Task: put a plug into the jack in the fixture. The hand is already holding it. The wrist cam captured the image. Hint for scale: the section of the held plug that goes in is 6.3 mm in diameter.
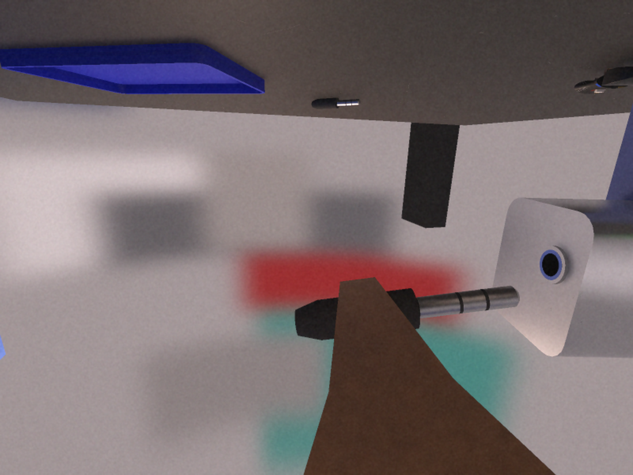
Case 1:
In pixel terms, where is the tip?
[515, 295]
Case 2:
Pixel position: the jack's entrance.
[550, 264]
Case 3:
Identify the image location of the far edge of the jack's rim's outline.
[542, 265]
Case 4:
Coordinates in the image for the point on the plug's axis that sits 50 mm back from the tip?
[348, 316]
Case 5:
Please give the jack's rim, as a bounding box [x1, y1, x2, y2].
[542, 253, 559, 276]
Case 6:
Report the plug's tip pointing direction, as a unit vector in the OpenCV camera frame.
[0.99, -0.13, -0.06]
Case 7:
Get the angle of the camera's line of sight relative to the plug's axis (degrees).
63.4 deg
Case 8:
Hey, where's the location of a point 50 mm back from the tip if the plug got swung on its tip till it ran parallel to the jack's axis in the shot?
[347, 292]
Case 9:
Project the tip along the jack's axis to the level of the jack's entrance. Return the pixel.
[549, 296]
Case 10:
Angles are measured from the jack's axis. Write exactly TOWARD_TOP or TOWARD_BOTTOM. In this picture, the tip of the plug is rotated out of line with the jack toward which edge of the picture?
TOWARD_TOP
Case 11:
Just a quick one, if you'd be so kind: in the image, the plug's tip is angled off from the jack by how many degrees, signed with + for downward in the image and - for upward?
-8.7°
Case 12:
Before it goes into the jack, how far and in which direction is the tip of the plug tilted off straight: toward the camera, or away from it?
4.7° toward the camera
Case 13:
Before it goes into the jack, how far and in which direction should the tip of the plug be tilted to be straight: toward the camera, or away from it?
4.7° away from the camera
